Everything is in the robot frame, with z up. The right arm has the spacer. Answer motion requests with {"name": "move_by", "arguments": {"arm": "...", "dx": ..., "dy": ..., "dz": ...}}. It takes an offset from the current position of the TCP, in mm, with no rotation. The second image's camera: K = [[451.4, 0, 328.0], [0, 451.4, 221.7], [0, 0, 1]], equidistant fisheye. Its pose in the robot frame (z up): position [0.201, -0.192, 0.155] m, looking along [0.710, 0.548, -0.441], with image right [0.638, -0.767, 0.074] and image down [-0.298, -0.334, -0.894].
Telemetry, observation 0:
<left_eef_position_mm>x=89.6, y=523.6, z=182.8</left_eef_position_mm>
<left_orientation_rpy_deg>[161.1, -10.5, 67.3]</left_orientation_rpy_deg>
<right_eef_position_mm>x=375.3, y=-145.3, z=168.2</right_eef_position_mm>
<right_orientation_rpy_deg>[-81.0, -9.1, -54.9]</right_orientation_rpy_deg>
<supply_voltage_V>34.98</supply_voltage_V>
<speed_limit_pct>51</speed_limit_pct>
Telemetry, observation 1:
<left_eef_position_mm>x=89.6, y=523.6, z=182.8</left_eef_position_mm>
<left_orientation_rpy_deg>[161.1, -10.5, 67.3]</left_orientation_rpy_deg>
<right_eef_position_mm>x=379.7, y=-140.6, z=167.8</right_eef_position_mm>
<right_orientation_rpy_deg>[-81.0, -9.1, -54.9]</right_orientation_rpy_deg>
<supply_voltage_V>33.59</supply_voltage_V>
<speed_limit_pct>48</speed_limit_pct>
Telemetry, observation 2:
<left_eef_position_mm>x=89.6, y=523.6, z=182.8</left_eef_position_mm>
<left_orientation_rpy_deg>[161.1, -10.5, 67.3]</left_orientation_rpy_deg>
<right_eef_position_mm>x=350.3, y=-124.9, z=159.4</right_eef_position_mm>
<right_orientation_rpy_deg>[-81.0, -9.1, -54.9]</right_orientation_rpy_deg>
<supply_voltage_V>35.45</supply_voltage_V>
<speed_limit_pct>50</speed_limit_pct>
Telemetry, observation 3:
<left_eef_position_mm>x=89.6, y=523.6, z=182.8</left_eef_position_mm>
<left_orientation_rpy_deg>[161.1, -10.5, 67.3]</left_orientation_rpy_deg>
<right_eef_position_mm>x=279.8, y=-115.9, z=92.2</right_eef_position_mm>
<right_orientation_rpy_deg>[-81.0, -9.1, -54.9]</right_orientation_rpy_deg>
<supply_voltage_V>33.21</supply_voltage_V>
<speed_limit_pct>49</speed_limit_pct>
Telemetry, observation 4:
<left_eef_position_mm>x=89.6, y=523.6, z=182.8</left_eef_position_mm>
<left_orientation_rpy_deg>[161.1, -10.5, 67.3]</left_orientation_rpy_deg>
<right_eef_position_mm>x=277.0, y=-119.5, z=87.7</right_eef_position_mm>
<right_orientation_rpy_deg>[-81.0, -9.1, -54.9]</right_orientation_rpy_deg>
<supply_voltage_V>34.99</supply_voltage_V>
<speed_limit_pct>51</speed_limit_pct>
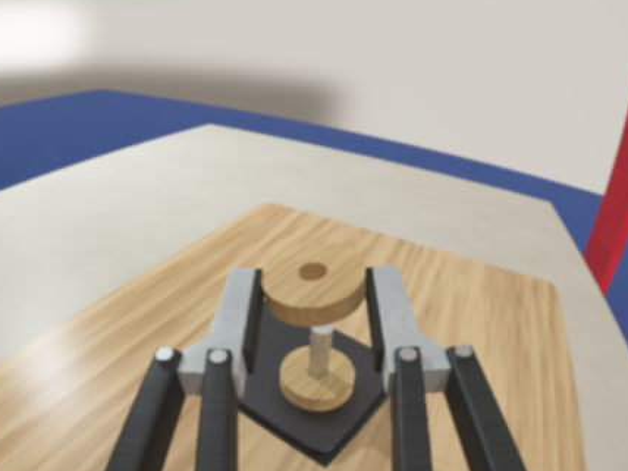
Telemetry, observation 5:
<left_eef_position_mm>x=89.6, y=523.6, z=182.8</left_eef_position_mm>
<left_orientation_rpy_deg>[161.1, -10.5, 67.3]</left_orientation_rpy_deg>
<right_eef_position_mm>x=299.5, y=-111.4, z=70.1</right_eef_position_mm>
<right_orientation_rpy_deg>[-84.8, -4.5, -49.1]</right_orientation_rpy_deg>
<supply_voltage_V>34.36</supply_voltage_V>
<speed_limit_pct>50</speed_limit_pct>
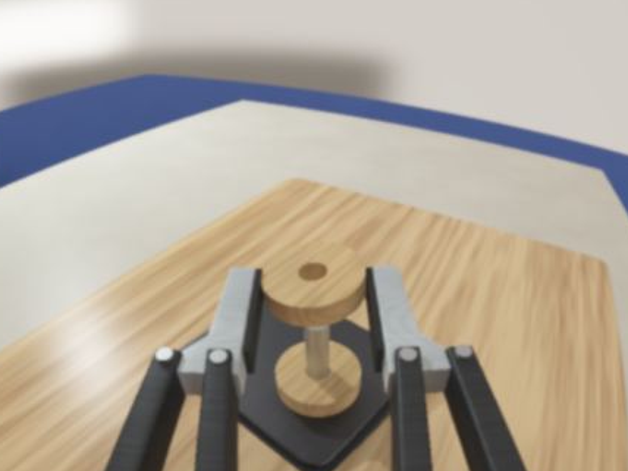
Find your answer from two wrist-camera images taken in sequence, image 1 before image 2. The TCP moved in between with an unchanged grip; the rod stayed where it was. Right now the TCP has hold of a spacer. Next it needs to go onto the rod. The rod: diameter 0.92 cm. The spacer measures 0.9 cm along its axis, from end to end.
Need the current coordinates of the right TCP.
x=299.5, y=-111.4, z=70.1
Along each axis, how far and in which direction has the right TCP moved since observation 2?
x=-50.8, y=13.5, z=-89.3
